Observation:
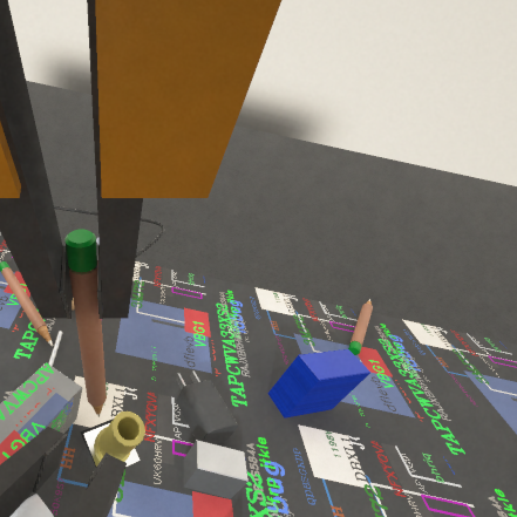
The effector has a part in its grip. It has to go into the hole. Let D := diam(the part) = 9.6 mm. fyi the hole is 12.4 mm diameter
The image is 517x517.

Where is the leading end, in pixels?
(98, 416)
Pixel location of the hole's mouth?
(128, 428)
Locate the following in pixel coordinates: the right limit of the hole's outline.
(139, 429)
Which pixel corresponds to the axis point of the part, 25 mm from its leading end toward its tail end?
(96, 391)
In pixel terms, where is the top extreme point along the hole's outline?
(128, 417)
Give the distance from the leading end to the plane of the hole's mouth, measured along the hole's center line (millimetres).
6.8
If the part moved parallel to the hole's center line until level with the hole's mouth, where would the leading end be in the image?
(96, 420)
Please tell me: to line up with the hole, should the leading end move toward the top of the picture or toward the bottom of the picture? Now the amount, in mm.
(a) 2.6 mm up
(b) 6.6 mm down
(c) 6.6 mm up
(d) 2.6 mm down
d
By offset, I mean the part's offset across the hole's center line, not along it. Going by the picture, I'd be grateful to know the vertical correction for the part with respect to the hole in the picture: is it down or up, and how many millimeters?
Down, 2.6 mm
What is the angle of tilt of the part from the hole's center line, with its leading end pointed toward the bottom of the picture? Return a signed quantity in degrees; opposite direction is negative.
7
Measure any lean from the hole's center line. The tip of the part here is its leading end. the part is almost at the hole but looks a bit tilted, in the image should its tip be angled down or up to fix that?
its tip should be angled up.
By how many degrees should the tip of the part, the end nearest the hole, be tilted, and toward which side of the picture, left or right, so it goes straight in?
16° to the left
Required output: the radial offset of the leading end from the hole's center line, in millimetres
19.0
